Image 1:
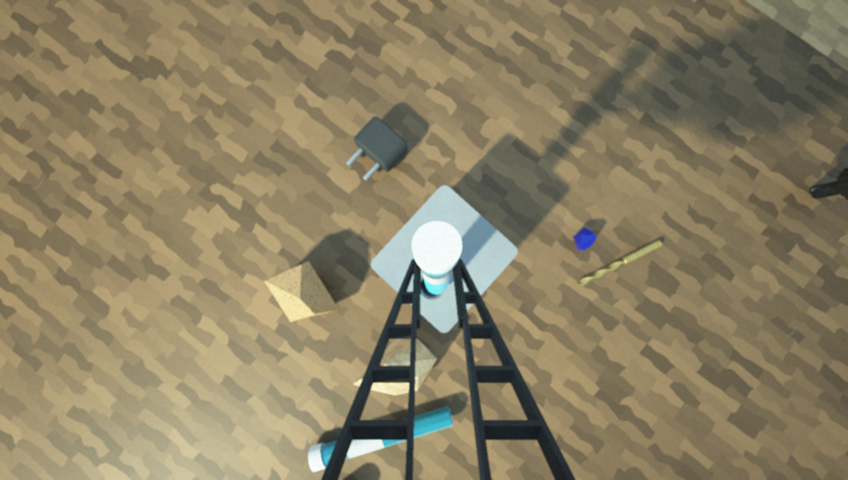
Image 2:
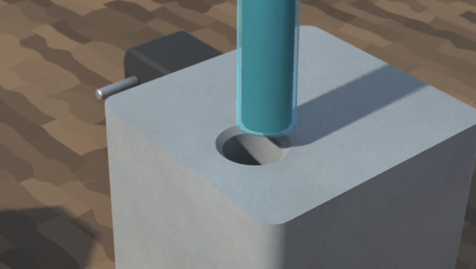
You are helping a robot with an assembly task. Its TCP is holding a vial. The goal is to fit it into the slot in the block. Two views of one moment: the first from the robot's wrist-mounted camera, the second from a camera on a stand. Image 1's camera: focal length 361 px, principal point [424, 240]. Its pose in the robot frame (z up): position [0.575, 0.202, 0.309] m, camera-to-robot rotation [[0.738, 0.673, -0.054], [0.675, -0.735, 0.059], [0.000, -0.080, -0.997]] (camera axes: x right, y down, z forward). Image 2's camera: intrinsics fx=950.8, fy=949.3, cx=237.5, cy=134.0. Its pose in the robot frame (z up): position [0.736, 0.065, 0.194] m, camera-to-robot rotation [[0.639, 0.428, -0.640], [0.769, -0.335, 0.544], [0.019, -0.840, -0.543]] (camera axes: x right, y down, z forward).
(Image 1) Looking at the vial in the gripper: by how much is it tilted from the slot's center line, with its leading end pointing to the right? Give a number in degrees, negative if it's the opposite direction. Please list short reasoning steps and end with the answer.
Leading end at [436, 283]
50 mm back along its center line: [436, 272]
If it were straight, that would be at [440, 286]
The difference has a component of 3.2 px to the left
At about 1.88 px/mm, that's 3.2 / 1.88 = 1.7 mm
Its tail end leans asin(1.7 / 50) = 2° that way, so its leading end points to the right
=> 2

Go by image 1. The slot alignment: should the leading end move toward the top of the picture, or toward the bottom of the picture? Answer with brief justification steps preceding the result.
Leading end at [436, 283], slot at [432, 285]
Gap along the axis ≈ 4.2 mm
Pushed straight in, it lands at [436, 282]
Its miss has a component of 2.6 px toward the top of the picture
Scale that way ≈ 1.48 px/mm
Offset = 2.6 / 1.48 = 1.8 mm
=> down

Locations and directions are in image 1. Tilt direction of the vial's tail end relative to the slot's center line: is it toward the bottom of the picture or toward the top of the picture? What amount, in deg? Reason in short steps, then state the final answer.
Leading end at [436, 283]
50 mm back along its center line: [436, 272]
If it were straight, that would be at [440, 286]
The difference has a component of 14.8 px toward the top of the picture
At about 1.89 px/mm, that's 14.8 / 1.89 = 7.8 mm
Its tail end leans asin(7.8 / 50) = 9° that way, so its leading end points toward the bottom of the picture
=> up, 9°
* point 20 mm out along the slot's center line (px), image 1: [432, 287]
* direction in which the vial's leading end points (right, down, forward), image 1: [0.03, 0.24, 0.97]
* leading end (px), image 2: [266, 127]
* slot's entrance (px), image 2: [253, 143]
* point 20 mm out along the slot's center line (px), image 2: [255, 74]
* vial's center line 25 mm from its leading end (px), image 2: [268, 31]
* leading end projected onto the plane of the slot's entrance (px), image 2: [265, 141]

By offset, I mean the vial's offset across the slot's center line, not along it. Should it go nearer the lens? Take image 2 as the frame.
Yes
